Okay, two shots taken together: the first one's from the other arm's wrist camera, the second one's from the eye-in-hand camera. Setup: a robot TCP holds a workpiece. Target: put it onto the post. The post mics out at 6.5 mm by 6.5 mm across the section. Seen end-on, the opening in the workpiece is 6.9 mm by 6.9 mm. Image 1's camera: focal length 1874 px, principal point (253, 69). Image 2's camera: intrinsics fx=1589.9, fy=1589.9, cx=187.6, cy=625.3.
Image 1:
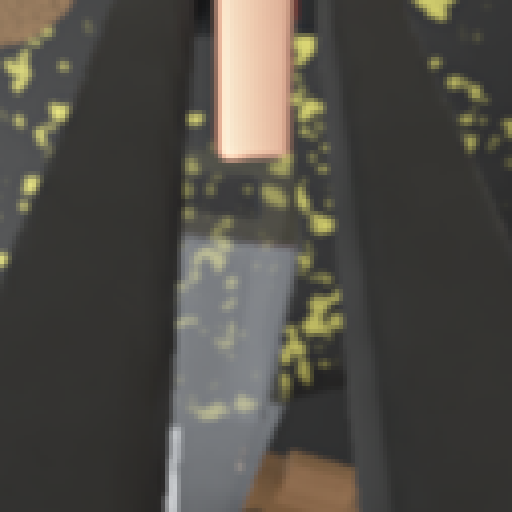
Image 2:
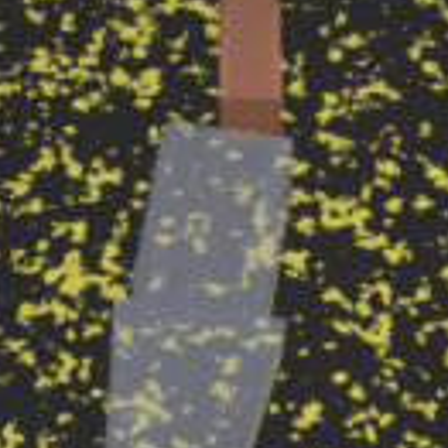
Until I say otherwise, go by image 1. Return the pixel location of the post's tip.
(254, 137)

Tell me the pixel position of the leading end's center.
(224, 193)

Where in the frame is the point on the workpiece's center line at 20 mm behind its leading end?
(193, 366)

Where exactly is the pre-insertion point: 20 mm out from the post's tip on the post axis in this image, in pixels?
(254, 322)

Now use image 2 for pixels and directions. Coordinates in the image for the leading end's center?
(226, 171)

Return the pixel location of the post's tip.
(251, 120)

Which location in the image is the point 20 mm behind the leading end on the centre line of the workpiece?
(198, 327)

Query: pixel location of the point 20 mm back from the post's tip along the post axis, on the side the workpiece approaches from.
(255, 270)

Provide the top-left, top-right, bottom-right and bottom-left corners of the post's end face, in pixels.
(221, 98), (283, 98), (280, 141), (220, 141)

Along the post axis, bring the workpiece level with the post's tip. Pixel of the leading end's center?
(226, 126)

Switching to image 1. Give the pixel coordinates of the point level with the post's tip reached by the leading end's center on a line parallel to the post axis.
(223, 132)

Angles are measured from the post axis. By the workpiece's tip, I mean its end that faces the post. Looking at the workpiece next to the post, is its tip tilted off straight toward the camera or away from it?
Its tip is tilted off toward the camera.

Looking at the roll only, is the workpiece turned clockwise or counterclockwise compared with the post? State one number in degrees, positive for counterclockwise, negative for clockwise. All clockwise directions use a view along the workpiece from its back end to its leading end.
-1.3

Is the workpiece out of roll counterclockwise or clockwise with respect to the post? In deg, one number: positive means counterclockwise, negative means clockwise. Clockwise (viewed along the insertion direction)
-1.3

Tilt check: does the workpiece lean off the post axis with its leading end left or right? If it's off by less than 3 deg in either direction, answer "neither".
Right

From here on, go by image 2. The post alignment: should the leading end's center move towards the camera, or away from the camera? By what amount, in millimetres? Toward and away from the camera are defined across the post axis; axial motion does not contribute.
0.7 mm towards
